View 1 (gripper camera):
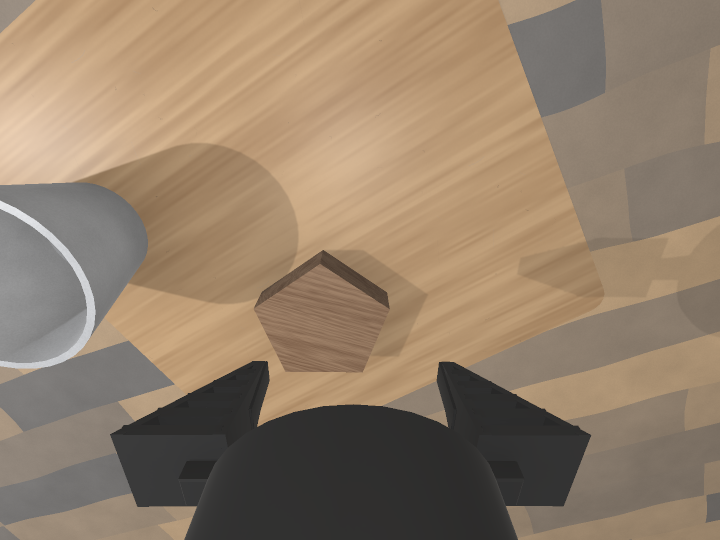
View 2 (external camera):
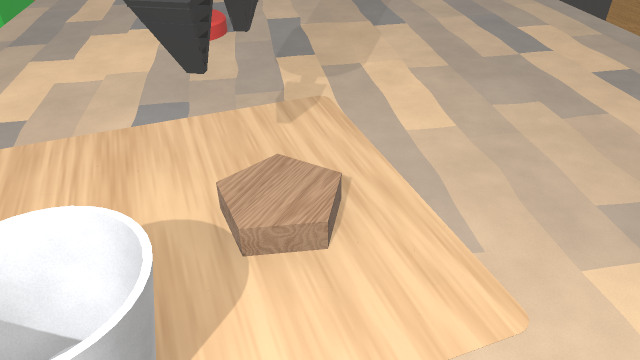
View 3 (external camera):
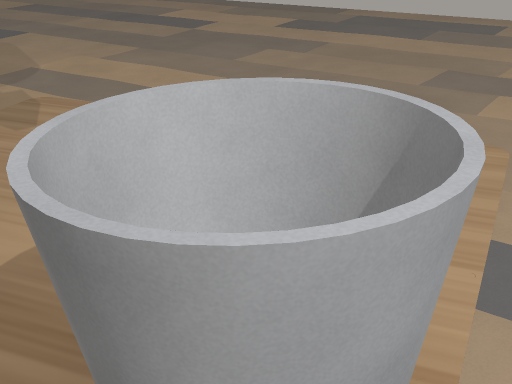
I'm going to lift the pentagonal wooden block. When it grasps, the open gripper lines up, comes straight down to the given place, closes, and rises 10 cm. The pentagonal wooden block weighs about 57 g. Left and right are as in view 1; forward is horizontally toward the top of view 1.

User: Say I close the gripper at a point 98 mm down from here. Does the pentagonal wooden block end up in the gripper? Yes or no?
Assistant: No
